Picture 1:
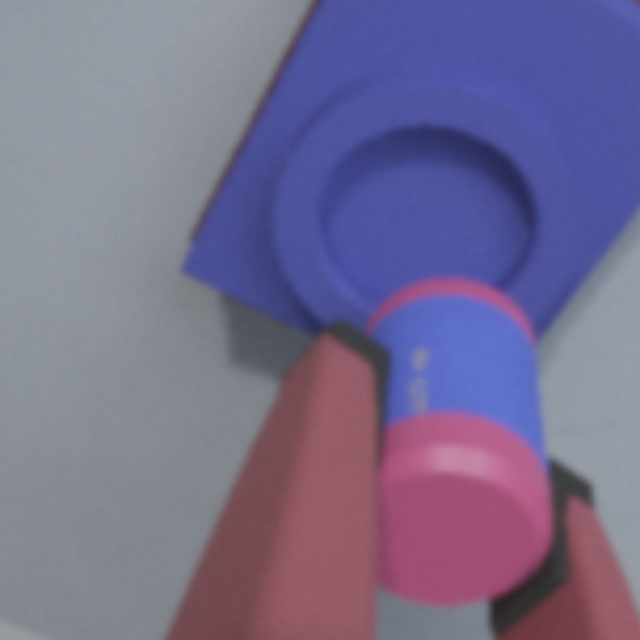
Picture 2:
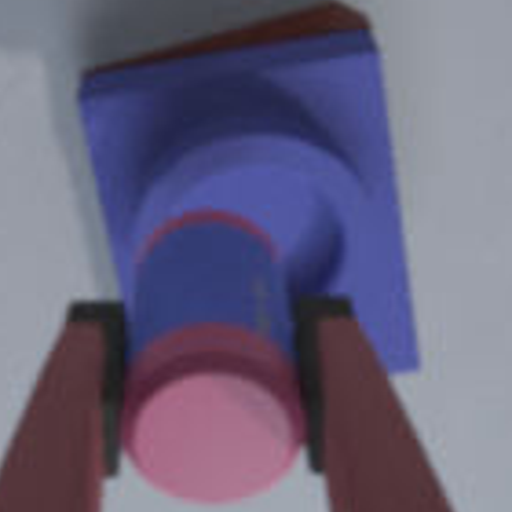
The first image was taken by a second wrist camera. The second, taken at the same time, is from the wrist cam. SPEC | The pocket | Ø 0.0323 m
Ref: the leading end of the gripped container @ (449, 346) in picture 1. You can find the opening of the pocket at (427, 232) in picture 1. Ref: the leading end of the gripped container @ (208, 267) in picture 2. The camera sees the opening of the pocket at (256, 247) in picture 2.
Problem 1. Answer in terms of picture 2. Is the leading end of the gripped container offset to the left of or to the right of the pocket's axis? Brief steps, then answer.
Leading end at (208, 267), pocket at (256, 247)
Gap along the axis ≈ 15.5 mm
Pushed straight in, it lands at (207, 220)
Its miss has a component of 47.2 px to the left
Scale that way ≈ 5.35 px/mm
Offset = 47.2 / 5.35 = 8.8 mm
Final answer: Left
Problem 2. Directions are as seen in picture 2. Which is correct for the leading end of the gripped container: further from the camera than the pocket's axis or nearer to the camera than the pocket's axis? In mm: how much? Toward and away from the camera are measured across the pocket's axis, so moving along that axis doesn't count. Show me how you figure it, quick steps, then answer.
Picture 2: leading end at (208, 267), pocket at (256, 247)
Picture 1: leading end at (449, 346), pocket at (427, 232)
Let g be the gap along the axis, d the offset away from picture 2's camera, and s the offset to the right in picture 2
s ≈ -8.8 mm
In picture 2 it looks 2.5 mm out along the axis: 0.53 g + 0.85 d + 0.04 s = 2.5
In picture 1 it looks 16.1 mm out along the axis: 0.46 g - 0.75 d - 0.48 s = 16.1
Solving: g = 15.5 mm, d = -6.3 mm
Final answer: Nearer, 6.3 mm
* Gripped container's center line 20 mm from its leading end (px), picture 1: (447, 431)
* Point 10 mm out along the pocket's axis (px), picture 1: (425, 265)
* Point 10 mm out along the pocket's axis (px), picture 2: (259, 277)
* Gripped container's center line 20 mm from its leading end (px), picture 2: (210, 341)
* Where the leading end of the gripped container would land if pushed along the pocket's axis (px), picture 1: (450, 291)
